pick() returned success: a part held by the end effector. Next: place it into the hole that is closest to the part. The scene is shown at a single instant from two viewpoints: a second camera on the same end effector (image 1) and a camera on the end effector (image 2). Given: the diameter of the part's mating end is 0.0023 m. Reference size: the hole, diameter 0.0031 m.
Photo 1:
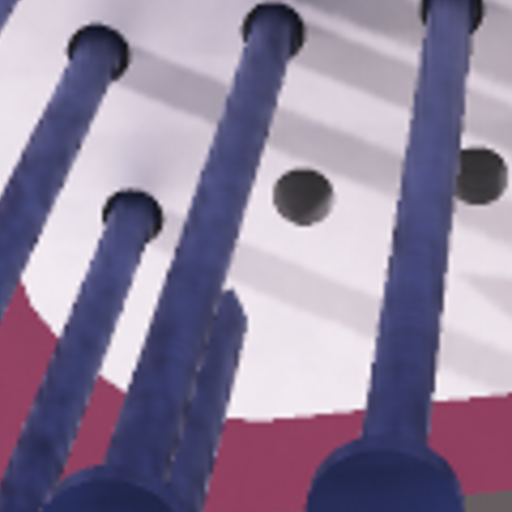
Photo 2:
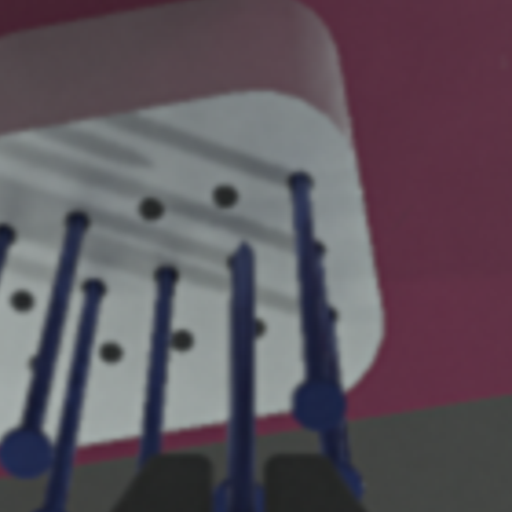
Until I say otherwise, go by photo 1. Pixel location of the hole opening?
(303,197)
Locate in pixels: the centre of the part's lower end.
(231,290)
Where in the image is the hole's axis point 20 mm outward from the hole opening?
(260,375)
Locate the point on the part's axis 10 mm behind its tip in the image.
(205,390)
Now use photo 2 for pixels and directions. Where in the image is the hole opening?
(225,196)
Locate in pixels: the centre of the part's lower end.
(244,241)
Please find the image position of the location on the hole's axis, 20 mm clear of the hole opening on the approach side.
(223,272)
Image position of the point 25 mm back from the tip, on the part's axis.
(243,351)
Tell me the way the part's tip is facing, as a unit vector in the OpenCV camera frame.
[0.01, -0.42, 0.91]
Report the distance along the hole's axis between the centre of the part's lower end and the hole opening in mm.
11.9 mm
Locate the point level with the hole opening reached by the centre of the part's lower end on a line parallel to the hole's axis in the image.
(244,197)
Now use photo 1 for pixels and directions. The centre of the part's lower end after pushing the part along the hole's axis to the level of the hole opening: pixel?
(259,191)
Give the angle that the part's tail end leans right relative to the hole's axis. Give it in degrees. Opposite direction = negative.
0
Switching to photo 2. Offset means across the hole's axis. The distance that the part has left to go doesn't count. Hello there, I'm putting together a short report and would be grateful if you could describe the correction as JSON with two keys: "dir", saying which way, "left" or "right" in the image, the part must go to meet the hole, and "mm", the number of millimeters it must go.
{"dir": "left", "mm": 2.2}
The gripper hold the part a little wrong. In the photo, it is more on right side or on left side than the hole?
Right side
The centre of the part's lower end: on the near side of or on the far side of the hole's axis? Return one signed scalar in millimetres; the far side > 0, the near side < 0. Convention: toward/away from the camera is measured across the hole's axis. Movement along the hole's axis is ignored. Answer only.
0.1
